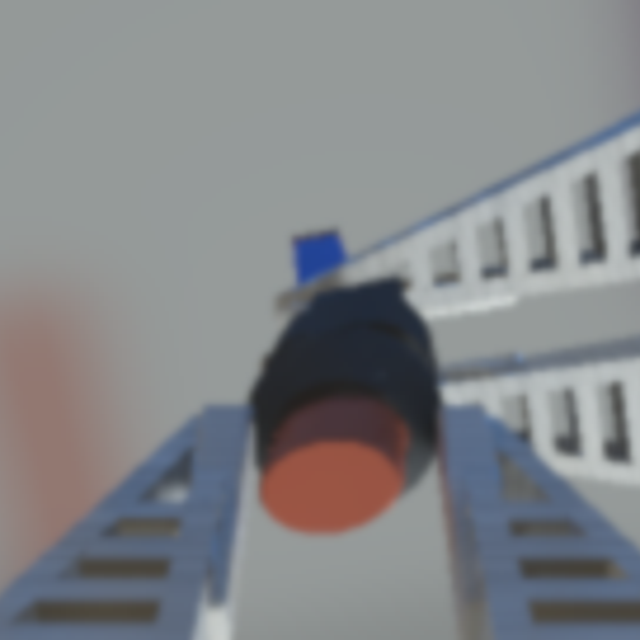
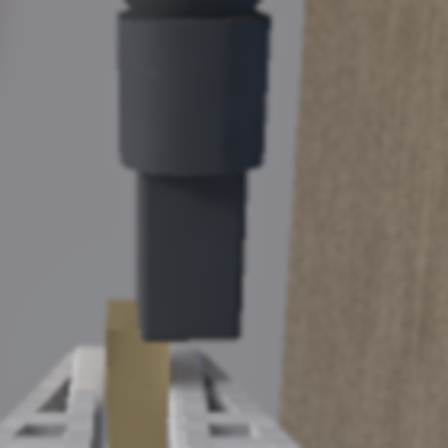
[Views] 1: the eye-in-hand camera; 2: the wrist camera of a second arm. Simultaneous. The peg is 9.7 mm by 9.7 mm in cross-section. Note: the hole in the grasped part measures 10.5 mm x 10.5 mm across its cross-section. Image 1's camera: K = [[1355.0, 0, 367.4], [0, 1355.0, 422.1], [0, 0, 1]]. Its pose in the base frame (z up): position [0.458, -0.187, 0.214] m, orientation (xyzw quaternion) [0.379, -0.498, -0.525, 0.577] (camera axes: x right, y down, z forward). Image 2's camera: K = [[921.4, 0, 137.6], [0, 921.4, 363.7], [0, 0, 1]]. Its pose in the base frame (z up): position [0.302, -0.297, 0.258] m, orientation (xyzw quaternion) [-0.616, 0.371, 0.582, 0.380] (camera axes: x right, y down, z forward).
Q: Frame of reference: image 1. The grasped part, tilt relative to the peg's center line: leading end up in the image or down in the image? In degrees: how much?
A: Up, 1°
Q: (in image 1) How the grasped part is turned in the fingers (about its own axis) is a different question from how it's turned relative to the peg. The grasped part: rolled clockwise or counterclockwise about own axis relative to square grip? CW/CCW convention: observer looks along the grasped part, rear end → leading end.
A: Counterclockwise
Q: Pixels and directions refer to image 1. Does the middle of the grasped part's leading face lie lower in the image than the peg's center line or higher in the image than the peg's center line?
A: Higher
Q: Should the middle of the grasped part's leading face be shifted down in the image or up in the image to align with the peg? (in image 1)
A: Down
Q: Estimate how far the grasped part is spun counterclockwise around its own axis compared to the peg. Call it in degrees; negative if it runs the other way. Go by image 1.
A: +3
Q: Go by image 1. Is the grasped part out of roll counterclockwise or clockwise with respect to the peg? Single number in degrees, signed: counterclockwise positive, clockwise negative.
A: +3
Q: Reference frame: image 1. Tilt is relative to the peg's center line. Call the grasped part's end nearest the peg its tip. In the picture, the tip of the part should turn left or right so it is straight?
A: left
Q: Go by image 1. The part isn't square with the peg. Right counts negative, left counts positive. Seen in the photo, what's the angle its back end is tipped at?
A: 6°
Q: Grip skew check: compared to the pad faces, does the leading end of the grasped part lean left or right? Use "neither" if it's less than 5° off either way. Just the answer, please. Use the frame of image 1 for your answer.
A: neither
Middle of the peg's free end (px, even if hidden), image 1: x=345, y=375
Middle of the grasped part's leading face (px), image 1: x=366, y=327
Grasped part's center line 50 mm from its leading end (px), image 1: x=345, y=416
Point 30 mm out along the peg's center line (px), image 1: x=356, y=424
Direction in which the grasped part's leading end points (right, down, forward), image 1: [0.05, -0.28, 0.96]
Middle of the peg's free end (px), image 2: x=138, y=314
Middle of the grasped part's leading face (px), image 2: x=187, y=322
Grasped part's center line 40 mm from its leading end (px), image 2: x=191, y=38
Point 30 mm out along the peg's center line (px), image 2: x=138, y=120
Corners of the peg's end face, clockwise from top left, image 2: x=107, y=299, x=168, y=299, x=170, y=329, x=105, y=329
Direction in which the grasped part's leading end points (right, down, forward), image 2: [0.01, 0.91, 0.42]
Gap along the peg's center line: 0.9 mm
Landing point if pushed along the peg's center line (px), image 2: x=186, y=328
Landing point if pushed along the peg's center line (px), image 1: x=365, y=326
